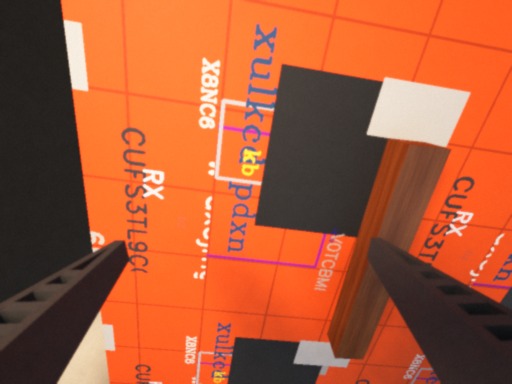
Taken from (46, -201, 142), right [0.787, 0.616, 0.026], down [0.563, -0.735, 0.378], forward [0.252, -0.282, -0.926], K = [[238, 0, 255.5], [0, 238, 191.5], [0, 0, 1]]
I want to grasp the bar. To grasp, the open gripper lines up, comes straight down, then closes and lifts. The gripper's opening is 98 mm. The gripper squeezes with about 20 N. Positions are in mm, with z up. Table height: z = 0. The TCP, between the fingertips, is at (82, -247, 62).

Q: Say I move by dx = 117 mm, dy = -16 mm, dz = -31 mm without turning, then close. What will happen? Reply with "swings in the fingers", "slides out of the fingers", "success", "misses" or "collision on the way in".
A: misses

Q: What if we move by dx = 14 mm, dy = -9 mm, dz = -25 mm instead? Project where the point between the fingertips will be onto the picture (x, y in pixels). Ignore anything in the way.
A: (261, 245)

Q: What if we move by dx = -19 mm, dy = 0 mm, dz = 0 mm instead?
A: (210, 223)

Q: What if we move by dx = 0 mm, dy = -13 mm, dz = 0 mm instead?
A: (231, 268)

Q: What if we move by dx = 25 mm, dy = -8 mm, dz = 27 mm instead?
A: (294, 348)

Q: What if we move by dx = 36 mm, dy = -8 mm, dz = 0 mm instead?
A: (301, 299)

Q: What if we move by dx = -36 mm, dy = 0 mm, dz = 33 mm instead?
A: (133, 255)

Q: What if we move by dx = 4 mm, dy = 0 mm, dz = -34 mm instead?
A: (255, 215)

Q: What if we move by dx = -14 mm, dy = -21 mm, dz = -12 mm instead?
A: (197, 249)
